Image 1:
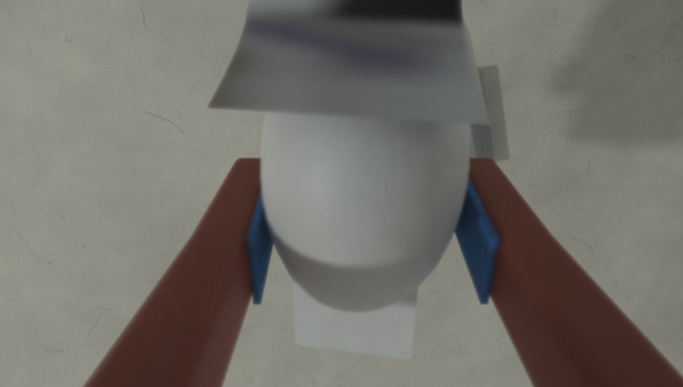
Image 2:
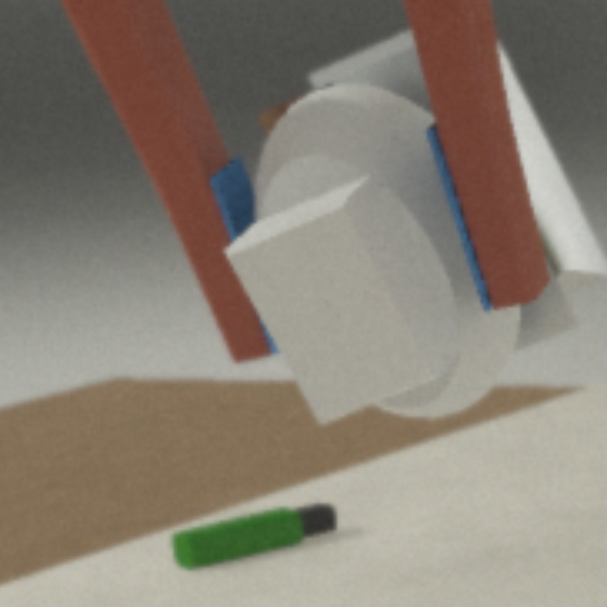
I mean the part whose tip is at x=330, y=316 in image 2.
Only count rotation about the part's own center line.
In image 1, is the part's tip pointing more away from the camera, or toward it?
away
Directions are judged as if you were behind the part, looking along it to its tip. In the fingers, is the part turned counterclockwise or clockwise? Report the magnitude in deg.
10° clockwise
